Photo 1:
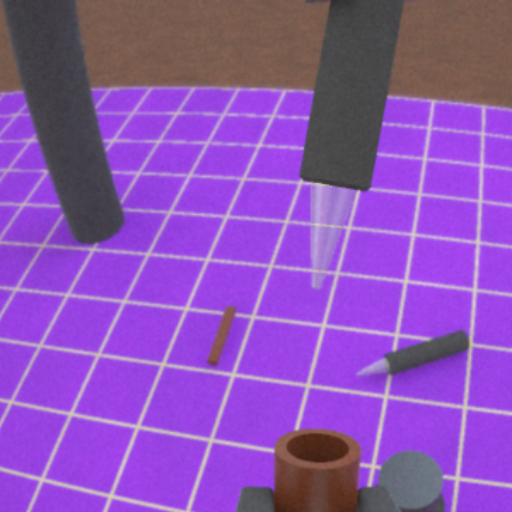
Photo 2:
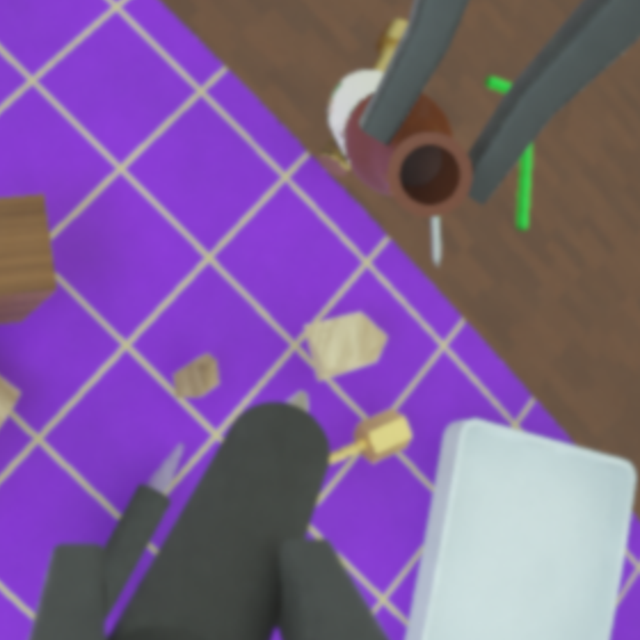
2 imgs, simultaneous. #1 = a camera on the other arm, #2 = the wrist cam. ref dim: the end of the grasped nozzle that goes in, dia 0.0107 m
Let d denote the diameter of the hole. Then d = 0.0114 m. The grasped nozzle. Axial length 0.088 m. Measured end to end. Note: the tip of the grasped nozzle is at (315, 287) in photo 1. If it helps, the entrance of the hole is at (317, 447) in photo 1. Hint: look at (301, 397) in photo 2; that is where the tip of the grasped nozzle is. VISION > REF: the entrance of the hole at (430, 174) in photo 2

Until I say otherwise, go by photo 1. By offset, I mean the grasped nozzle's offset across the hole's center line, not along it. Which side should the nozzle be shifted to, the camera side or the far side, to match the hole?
The camera side, 43 mm.
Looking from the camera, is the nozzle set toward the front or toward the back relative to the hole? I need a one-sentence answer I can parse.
It is set toward the back.
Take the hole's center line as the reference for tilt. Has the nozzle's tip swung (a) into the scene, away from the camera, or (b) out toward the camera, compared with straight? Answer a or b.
b
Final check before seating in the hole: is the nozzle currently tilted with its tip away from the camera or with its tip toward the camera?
It is tilted with its tip 6° toward the camera.
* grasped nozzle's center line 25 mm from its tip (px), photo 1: (334, 181)
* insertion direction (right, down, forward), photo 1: [-0.04, 0.94, 0.34]
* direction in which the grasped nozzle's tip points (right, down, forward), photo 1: [-0.17, 0.95, 0.25]
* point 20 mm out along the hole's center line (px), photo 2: (446, 192)
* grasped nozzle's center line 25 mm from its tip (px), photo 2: (277, 451)
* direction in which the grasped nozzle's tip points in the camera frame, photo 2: [0.26, -0.30, 0.92]
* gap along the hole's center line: 19 mm
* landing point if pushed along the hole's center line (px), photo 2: (299, 363)
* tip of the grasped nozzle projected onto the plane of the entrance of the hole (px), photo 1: (312, 362)
